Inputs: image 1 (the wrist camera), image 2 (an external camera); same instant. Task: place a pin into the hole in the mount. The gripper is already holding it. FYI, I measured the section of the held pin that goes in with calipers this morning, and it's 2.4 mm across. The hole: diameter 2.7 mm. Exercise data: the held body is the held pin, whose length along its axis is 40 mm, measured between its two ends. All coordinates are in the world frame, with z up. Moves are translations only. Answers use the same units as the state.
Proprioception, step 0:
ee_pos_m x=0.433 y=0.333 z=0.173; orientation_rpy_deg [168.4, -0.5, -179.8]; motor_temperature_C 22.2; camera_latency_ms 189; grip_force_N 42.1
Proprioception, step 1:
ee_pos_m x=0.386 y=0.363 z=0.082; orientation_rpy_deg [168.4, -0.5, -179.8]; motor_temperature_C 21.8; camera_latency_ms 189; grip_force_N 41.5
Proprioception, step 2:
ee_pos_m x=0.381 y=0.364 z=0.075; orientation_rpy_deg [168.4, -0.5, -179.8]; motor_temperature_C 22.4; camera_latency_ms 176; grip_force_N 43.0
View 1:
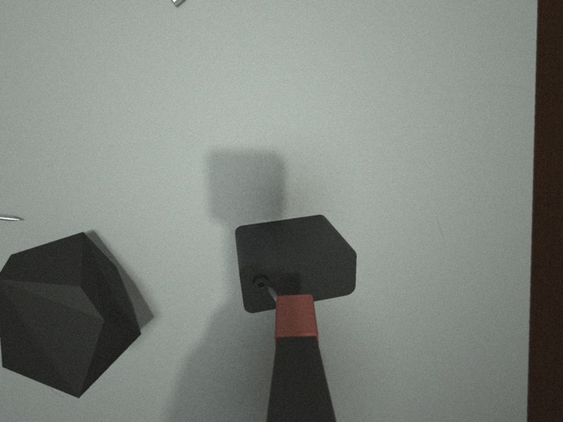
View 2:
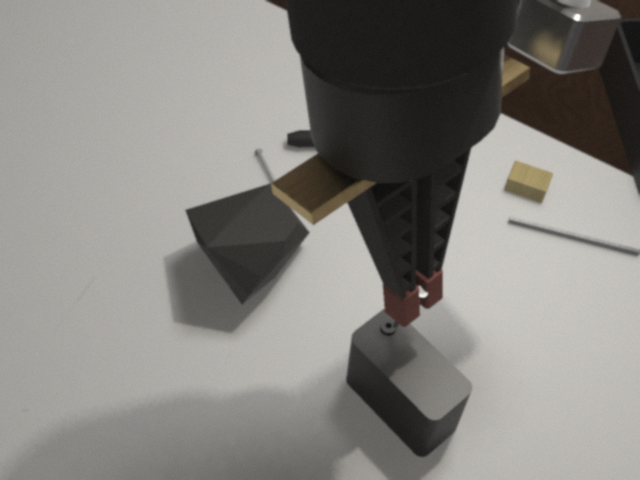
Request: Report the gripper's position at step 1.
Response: x=0.386 y=0.363 z=0.082
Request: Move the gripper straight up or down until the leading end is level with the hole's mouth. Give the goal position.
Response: x=0.381 y=0.364 z=0.073
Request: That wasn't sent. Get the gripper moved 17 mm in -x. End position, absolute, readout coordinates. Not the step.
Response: x=0.364 y=0.364 z=0.075
